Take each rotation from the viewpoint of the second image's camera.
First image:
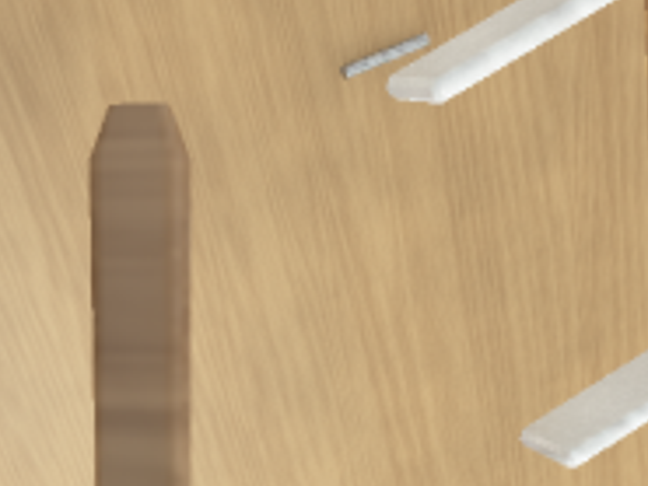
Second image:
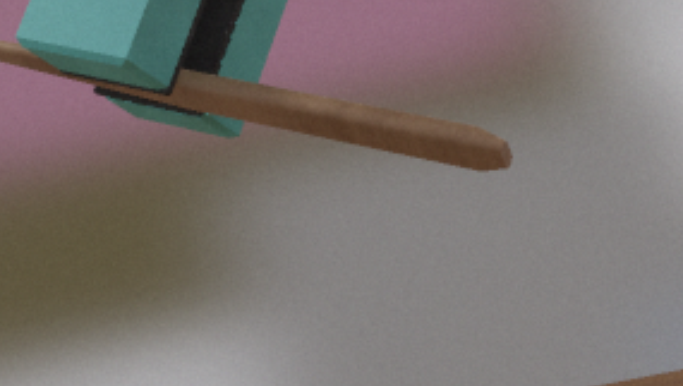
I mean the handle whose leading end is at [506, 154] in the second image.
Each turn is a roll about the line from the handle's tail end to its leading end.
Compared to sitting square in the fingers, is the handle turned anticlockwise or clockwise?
clockwise
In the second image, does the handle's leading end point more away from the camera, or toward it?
toward
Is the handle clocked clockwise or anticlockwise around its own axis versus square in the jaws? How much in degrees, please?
clockwise, 16.0°
